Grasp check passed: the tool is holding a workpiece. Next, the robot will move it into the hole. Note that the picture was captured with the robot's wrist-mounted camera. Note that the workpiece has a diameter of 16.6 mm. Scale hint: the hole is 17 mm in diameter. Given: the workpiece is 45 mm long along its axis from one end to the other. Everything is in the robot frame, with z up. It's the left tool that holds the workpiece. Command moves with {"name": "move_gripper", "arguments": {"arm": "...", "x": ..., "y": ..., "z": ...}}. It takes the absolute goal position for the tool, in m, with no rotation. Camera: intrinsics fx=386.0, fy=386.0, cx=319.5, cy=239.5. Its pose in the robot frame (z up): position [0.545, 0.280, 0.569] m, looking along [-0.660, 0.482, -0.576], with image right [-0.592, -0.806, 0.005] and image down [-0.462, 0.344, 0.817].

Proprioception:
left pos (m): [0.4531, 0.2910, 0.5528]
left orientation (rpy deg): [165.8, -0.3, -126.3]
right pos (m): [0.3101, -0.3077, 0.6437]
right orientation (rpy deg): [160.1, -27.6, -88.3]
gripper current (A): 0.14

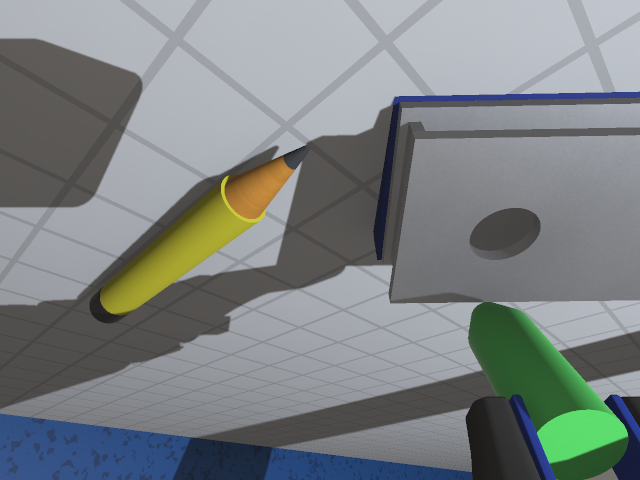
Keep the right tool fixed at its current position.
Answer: {"name": "move_gripper", "arguments": {"arm": "right", "x": 0.3101, "y": -0.3077, "z": 0.6437}}
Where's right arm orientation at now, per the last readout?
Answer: [160.1, -27.6, -88.3]
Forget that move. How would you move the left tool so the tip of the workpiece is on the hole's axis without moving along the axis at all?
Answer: {"name": "move_gripper", "arguments": {"arm": "left", "x": 0.4745, "y": 0.2772, "z": 0.5463}}
